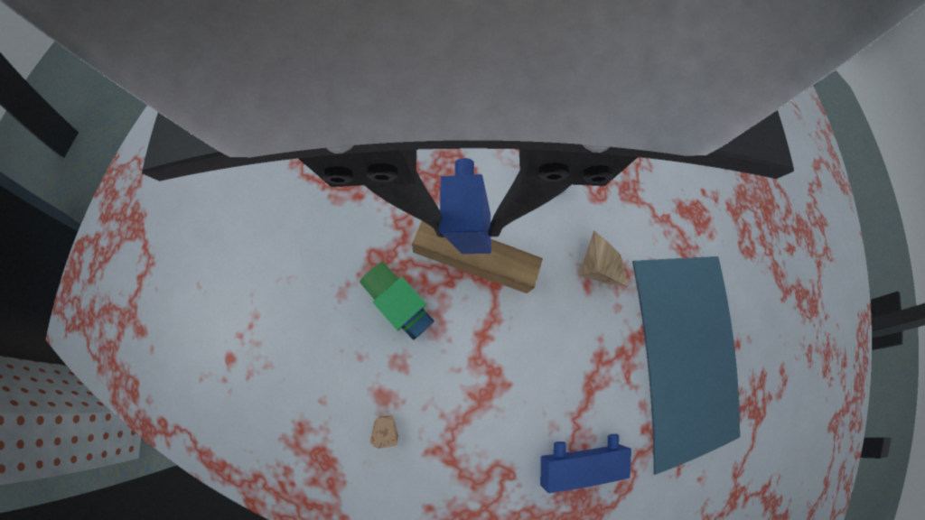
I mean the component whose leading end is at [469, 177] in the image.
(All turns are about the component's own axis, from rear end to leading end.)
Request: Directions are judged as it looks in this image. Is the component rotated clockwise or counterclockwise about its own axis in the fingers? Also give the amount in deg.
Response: Counterclockwise, 7°
